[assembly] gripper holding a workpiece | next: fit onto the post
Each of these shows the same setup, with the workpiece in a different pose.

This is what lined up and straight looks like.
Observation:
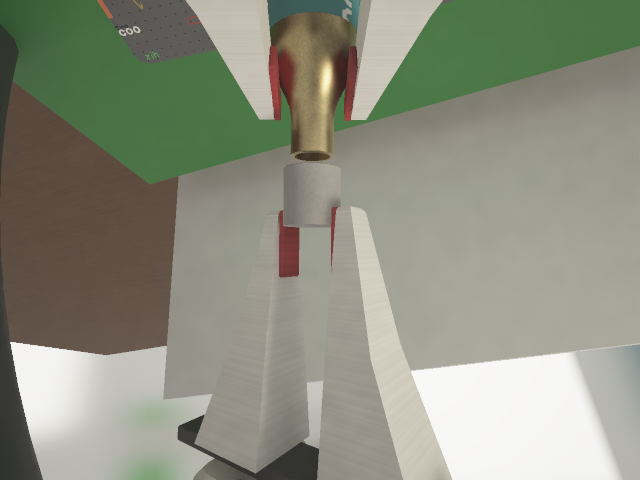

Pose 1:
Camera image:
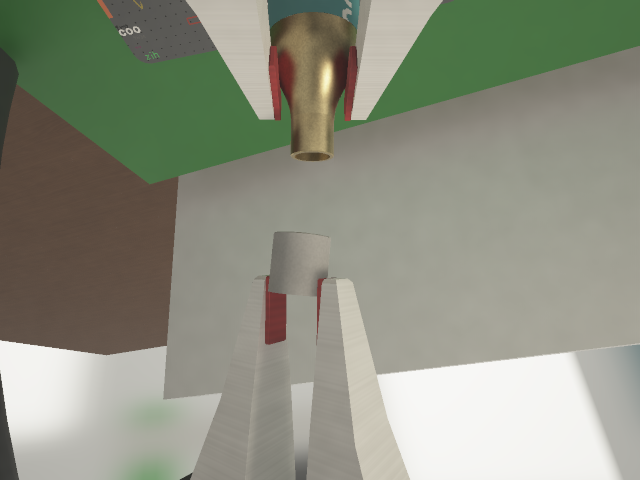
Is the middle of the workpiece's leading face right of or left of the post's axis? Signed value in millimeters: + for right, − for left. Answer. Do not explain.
-3
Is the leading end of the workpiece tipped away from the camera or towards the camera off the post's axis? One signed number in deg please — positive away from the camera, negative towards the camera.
4
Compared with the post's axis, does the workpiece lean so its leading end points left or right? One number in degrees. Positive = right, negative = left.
5

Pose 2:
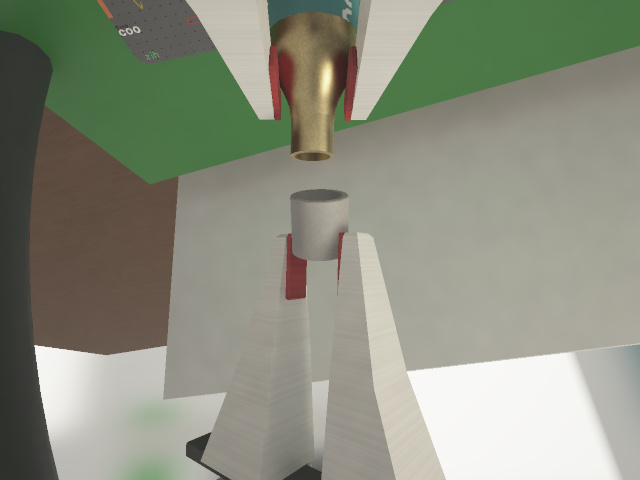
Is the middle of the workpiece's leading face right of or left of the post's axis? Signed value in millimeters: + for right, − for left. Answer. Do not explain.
2
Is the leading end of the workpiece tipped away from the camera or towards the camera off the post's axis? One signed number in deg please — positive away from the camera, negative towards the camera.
-21
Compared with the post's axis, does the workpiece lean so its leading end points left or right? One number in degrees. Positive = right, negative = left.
-1

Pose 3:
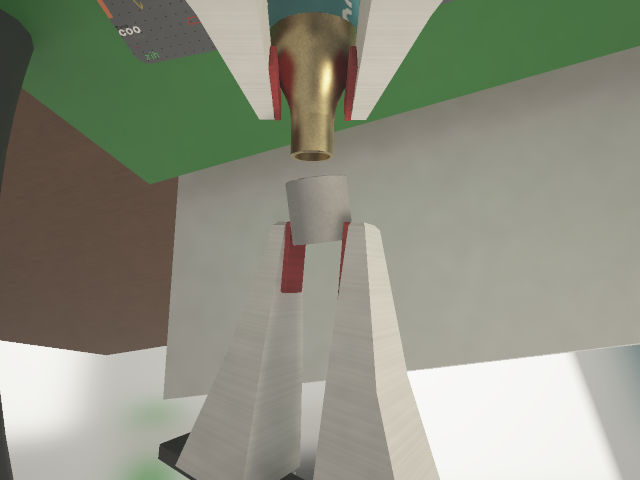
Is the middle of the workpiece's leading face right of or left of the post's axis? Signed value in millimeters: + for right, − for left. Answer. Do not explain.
1
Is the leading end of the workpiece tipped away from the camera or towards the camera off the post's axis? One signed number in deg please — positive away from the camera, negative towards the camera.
-3
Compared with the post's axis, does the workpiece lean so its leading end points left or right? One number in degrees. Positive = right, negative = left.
-7

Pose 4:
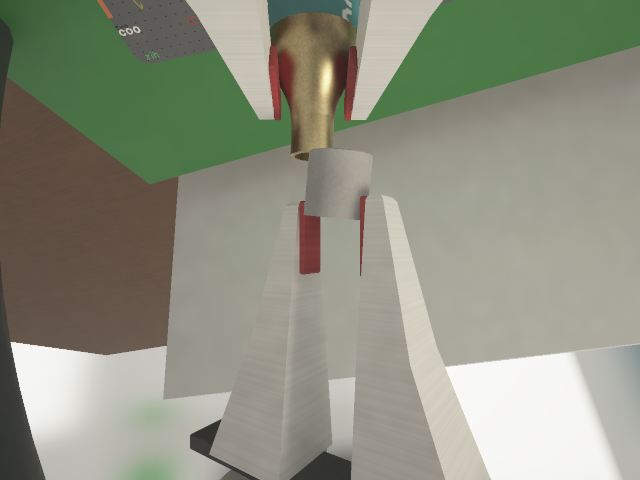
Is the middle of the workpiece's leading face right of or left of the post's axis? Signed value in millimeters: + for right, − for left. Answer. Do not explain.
9
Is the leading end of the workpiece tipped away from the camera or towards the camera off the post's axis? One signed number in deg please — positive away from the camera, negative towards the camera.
-6
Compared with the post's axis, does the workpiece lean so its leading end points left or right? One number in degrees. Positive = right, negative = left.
5

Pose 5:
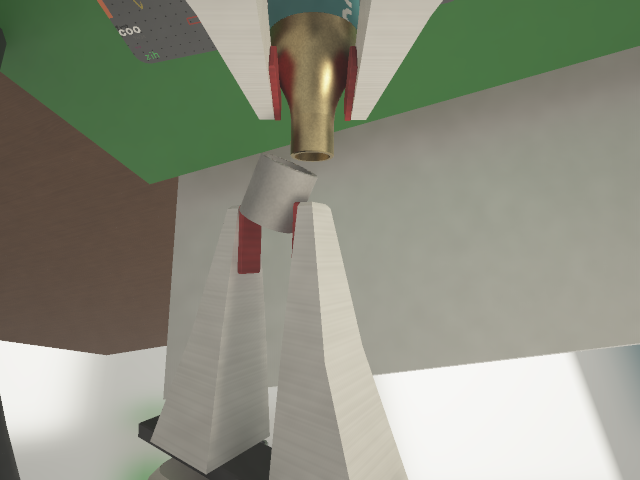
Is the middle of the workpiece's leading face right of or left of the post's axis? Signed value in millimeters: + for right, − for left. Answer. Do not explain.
-7
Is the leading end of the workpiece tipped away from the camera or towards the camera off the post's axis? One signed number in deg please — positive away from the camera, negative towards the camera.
-18
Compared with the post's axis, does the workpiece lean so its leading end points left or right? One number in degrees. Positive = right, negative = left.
23
